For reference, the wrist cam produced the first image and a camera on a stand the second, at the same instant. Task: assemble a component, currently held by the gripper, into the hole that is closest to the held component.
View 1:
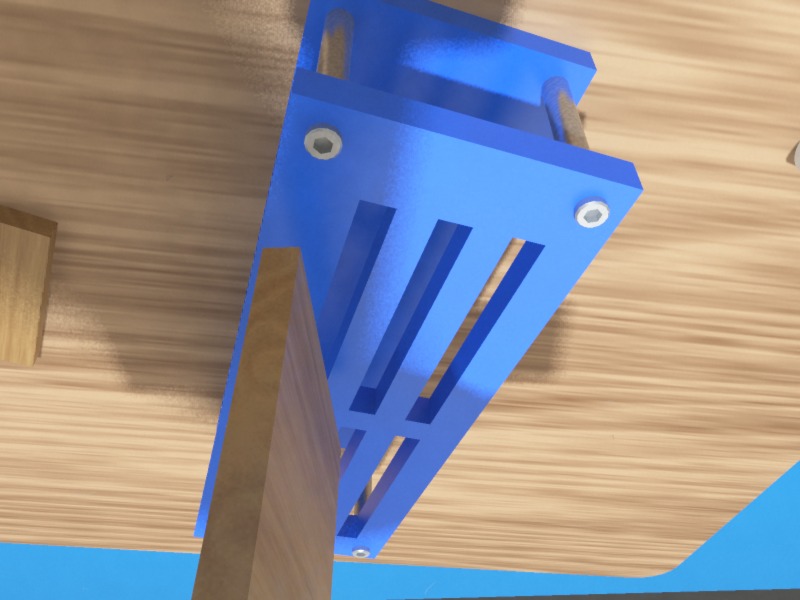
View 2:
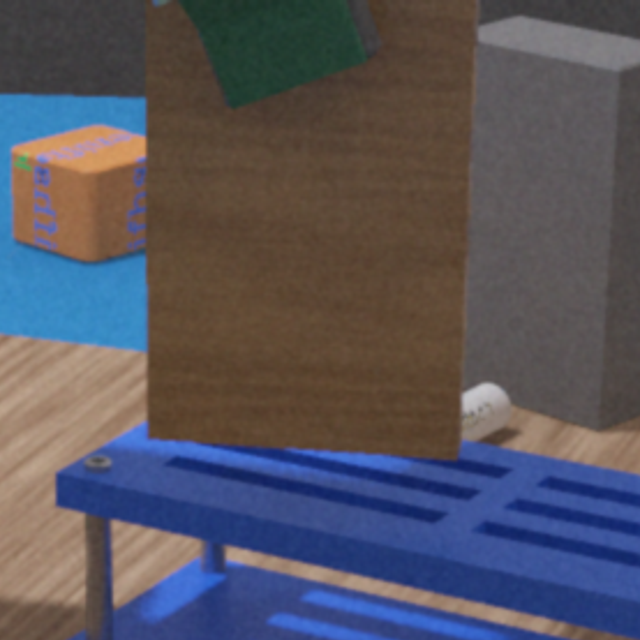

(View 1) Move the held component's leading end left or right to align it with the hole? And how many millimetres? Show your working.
Tip at (308, 364), hole at (335, 319)
Gap along the axis ≈ 9.5 mm
Pushed straight in, it lands at (313, 321)
Its miss has a component of 20.9 px left
Scale that way ≈ 5.75 px/mm
Offset = 20.9 / 5.75 = 3.6 mm
Answer: Right, 3.6 mm
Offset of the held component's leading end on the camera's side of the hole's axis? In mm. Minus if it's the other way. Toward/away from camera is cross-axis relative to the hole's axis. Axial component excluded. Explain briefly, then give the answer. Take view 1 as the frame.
View 1: tip at (308, 364), hole at (335, 319)
View 2: tip at (302, 445), hole at (302, 488)
Let g be the gap along the axis, d the offset away from view 1's camera, and s the offset to the right in view 1
s ≈ -3.6 mm
In view 1 it looks 7.9 mm out along the axis: 0.76 g + 0.65 d + 0.01 s = 7.9
In view 2 it looks -0.2 mm across the axis (right is positive): 0.94 d + 0.34 s = -0.2
Solving: g = 9.5 mm, d = 1.1 mm
Answer: -1.1
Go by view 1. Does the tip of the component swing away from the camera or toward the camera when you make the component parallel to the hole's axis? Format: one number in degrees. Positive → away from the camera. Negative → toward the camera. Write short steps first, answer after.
If it were straight, the component would be seen about 53° from end-on
It's seen about 53° from end-on
Its back end leans 53 - 53 = 0°
Answer: 0
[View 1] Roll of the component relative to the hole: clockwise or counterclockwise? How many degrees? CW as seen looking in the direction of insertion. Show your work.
Across its tip, its midline runs from (293, 365) to (324, 364)
Matched to the hole, that would run from (293, 361) to (324, 367)
So it's rolled about 20° counterclockwise
Answer: Counterclockwise, 20°
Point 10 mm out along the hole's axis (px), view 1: (331, 365)
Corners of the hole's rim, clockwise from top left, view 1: (359, 199), (396, 208), (317, 404), (290, 400)
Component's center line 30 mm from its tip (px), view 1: (288, 542)
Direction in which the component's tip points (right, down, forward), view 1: [0.00, -0.73, 0.68]
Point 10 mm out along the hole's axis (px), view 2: (303, 434)
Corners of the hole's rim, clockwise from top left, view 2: (160, 464), (177, 455), (450, 513), (434, 523)
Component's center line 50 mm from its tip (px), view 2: (307, 164)
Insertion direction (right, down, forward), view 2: [0.05, 0.91, 0.40]
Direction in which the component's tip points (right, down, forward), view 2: [0.05, 0.91, 0.40]
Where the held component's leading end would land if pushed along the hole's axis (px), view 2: (301, 496)
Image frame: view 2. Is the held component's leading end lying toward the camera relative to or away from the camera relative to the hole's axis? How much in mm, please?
Toward, 3.8 mm
